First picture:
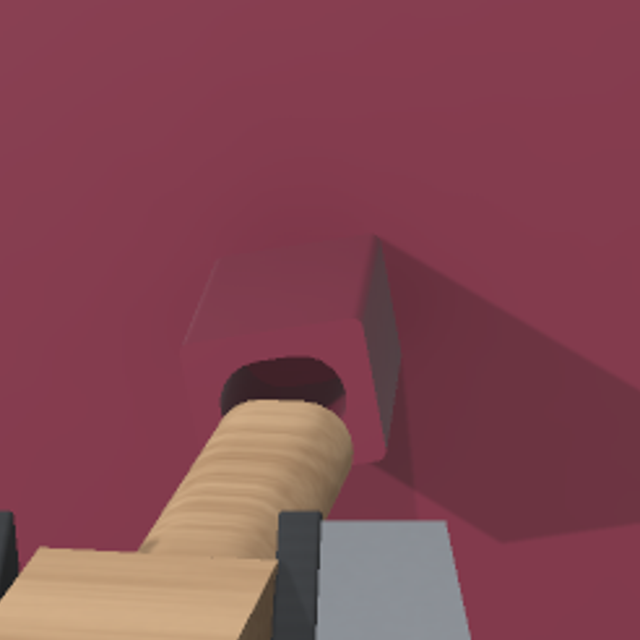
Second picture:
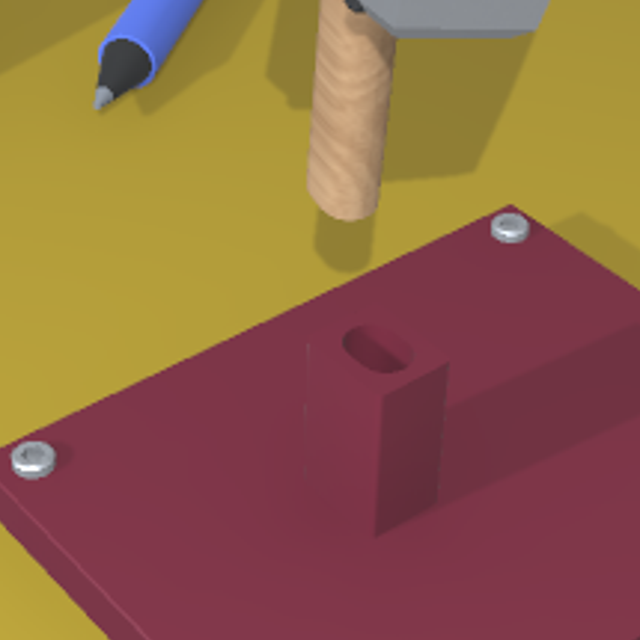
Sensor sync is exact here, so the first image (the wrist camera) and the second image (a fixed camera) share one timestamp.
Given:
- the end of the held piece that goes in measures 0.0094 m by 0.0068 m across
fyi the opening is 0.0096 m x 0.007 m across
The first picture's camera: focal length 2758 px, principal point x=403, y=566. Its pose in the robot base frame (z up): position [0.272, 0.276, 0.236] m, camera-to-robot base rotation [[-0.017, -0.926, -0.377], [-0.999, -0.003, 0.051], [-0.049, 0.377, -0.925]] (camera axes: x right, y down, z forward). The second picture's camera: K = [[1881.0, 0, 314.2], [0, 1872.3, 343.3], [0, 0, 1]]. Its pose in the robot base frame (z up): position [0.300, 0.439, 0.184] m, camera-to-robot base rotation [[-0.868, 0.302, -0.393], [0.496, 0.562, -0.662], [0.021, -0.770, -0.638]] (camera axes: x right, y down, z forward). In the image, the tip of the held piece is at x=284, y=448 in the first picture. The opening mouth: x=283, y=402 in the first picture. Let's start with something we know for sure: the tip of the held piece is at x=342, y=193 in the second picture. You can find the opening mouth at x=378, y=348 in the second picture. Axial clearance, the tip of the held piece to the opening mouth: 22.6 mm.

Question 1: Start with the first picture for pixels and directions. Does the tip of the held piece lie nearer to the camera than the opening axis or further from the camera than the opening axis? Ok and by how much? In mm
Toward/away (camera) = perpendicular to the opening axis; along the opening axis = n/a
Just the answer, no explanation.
4.9 mm nearer
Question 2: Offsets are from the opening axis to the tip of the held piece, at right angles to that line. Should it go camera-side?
No.
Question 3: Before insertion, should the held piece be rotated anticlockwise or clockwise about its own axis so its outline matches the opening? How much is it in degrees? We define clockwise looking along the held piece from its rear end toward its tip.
10° anticlockwise
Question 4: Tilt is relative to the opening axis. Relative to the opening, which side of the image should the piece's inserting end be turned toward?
Left
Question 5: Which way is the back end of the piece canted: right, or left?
It's canted left.
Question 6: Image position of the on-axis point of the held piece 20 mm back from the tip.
x=222, y=558
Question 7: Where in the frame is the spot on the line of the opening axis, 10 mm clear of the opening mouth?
x=270, y=448
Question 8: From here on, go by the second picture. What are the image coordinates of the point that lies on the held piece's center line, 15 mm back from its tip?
x=352, y=85
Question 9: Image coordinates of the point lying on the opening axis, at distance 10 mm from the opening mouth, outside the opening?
x=381, y=282
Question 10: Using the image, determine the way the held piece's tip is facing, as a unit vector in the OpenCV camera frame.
[-0.06, 0.71, 0.70]
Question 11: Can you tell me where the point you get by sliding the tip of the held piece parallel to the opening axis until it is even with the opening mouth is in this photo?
x=336, y=349
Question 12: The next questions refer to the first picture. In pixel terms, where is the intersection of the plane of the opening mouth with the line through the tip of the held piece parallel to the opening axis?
x=311, y=345
